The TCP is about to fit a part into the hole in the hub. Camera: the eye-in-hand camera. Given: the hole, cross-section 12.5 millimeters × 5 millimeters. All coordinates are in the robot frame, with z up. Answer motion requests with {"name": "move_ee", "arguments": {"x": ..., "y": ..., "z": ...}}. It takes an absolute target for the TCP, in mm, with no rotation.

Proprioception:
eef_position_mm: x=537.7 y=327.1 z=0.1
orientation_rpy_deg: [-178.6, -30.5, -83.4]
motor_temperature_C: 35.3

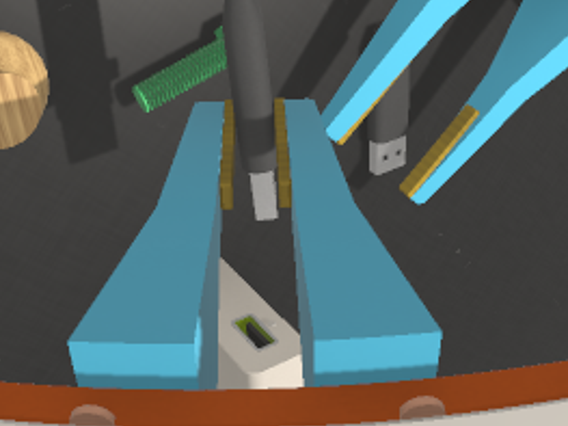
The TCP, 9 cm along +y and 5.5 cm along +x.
{"name": "move_ee", "arguments": {"x": 592.7, "y": 417.1, "z": 0.1}}
